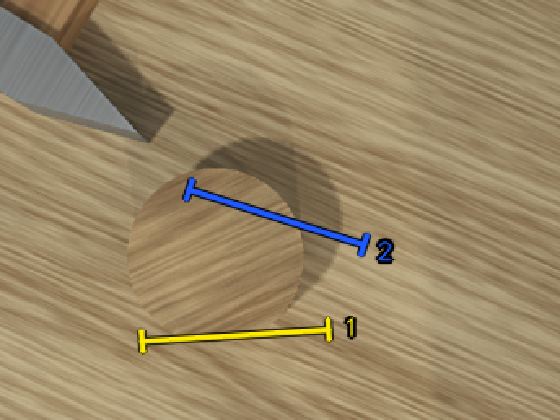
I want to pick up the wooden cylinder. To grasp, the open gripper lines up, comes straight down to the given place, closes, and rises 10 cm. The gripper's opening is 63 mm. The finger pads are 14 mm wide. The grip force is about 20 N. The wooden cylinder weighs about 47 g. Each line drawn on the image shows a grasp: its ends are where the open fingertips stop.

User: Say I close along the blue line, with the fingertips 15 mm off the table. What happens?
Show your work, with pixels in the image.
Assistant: Open fingertips: [189, 189] and [363, 244]
Way in: a finger hits the wooden cylinder at [176, 203].
Answer: A finger hits the wooden cylinder on the way in.
